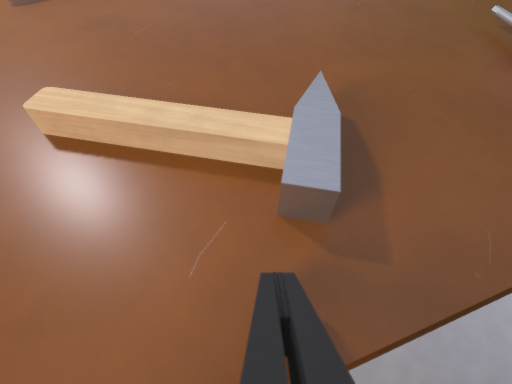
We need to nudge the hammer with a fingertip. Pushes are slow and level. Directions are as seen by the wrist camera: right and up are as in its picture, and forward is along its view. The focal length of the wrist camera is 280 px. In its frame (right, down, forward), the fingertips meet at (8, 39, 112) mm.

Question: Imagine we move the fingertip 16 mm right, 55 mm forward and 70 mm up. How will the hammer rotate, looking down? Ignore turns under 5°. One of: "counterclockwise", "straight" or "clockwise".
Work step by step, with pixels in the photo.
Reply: The push goes from (276, 288) to (296, 139).
In the photo, it goes mostly up.
The center of mass is at (295, 144).
The push's line passes through the center of mass.
Pushing up, through the center of mass, slides it with almost no turn.
Answer: straight
